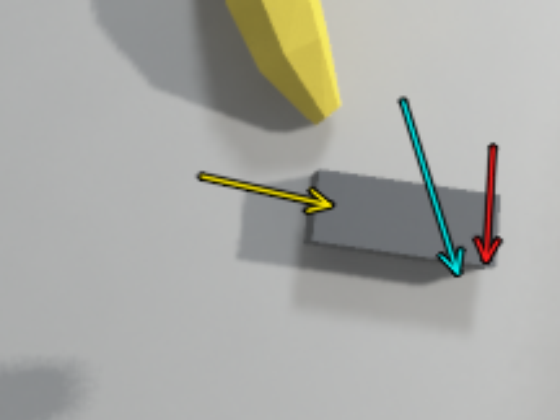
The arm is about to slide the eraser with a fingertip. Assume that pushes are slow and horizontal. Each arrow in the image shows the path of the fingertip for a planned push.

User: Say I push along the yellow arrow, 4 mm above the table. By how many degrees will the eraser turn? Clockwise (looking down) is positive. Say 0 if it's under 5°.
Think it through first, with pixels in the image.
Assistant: The push goes from (201, 176) to (329, 205).
In the image, it goes mostly right.
The center of mass is at (400, 219).
The push's line passes through the center of mass.
Pushing right, through the center of mass, slides it with almost no turn.
Answer: 0
